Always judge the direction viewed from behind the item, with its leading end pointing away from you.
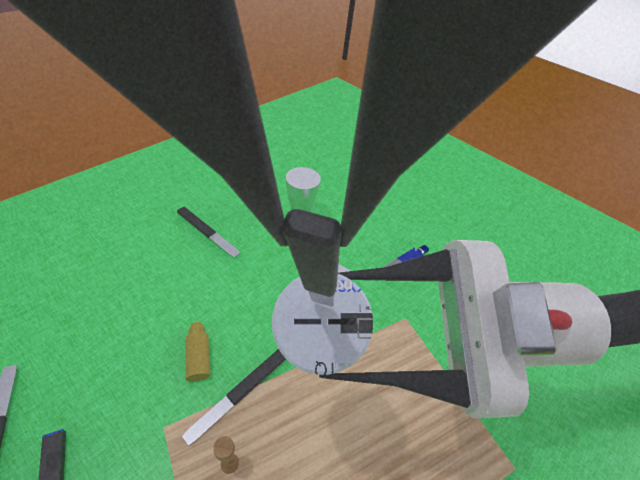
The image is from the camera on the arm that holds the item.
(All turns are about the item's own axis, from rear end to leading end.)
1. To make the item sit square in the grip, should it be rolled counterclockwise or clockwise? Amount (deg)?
16 deg counterclockwise

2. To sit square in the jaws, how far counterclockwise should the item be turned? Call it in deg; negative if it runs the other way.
16

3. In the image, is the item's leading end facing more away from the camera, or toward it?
away
